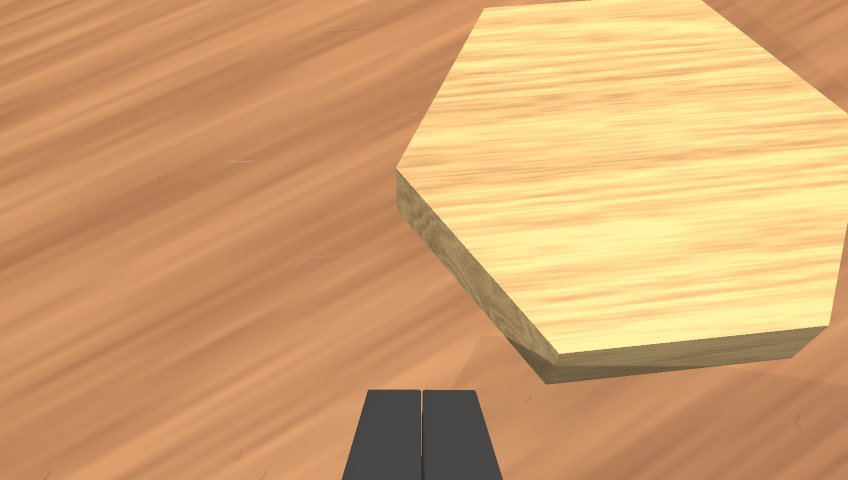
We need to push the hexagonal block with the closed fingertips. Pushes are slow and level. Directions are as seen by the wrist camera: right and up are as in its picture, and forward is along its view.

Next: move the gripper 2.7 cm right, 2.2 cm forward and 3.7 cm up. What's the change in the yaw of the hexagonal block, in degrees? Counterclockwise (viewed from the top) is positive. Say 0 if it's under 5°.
0
